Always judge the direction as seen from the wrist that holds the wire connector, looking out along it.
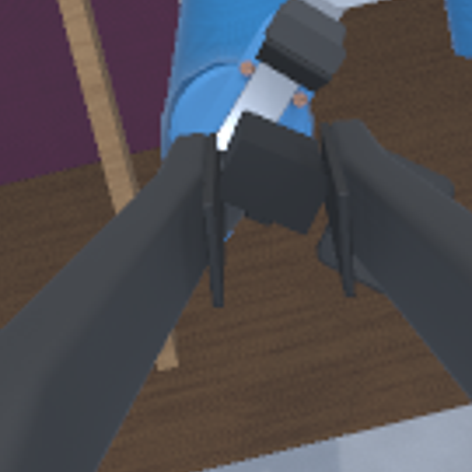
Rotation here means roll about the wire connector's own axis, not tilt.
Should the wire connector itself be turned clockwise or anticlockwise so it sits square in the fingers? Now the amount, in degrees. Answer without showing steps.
anticlockwise, 29 deg
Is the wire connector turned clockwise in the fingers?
yes
